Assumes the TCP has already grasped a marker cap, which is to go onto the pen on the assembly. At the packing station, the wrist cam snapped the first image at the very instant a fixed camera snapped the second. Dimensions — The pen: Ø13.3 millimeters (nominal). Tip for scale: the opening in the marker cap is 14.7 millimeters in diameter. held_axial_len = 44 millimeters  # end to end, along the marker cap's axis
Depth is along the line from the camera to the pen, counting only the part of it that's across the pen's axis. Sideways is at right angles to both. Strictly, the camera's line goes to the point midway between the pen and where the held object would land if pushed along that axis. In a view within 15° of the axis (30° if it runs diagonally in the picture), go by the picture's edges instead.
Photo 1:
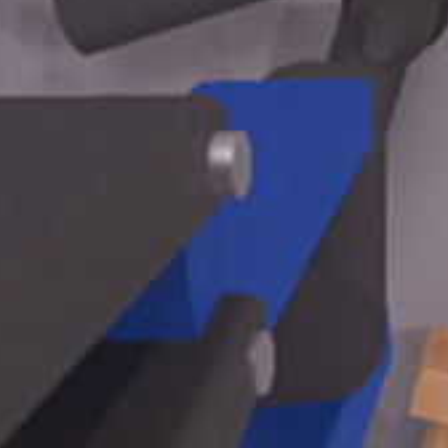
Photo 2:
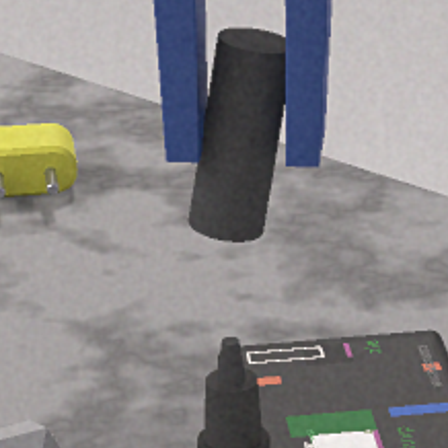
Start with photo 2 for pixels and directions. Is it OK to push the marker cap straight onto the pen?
Not yet. Tilt the marker cap's rear end 10.4° left and 3.7° to the near side, pivoting on its leading end. Move the marker cap 4.3 mm to the far side. Then push it straight on.
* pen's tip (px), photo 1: (379, 48)
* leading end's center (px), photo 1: (315, 122)
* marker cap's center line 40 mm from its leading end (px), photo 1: (298, 317)
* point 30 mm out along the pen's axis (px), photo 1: (352, 117)
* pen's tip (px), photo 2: (230, 340)
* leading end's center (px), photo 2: (225, 227)
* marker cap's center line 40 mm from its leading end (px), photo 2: (253, 56)
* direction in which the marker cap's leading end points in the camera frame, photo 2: [-0.17, 0.93, 0.33]
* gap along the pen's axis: 30.4 mm
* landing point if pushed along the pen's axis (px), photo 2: (229, 349)
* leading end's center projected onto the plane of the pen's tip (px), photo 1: (347, 52)
